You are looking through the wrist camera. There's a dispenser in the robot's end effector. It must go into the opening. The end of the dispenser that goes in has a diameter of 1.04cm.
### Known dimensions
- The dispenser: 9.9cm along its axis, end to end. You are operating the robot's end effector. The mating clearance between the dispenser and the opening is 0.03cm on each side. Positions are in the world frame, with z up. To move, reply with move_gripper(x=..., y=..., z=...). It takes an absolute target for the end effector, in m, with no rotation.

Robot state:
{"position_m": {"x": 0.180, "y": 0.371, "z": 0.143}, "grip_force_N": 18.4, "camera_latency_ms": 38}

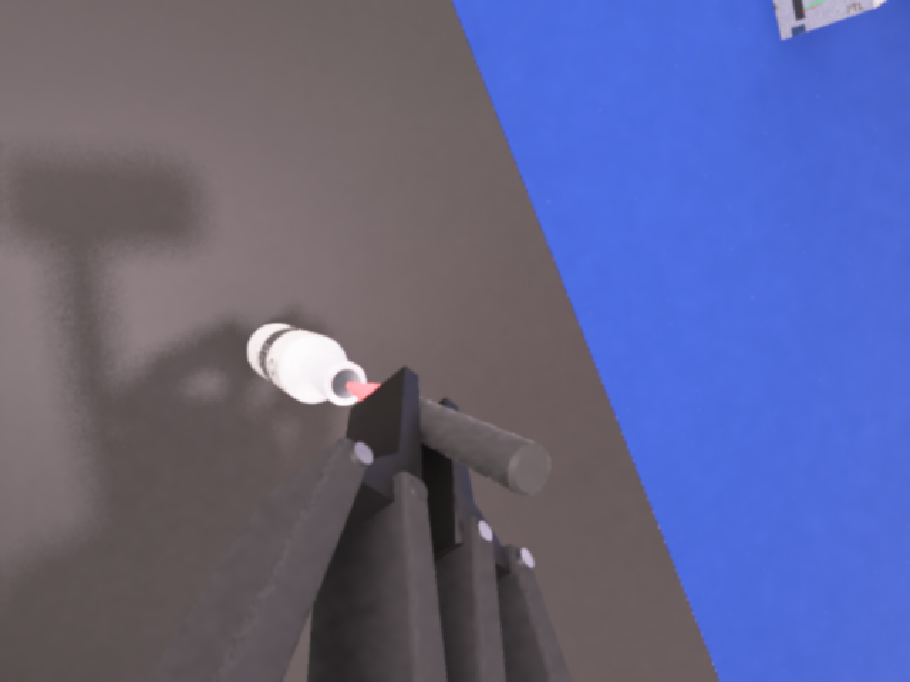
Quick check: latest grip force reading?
18.4 N
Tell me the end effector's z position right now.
0.143 m
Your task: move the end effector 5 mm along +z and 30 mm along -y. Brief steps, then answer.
Now at {"x": 0.180, "y": 0.371, "z": 0.143}
Move by {"x": 0.000, "y": -0.030, "z": 0.005}
x: 0.180 + 0.000 = 0.180
y: 0.371 - 0.030 = 0.341
z: 0.143 + 0.005 = 0.148
Answer: move_gripper(x=0.180, y=0.341, z=0.148)
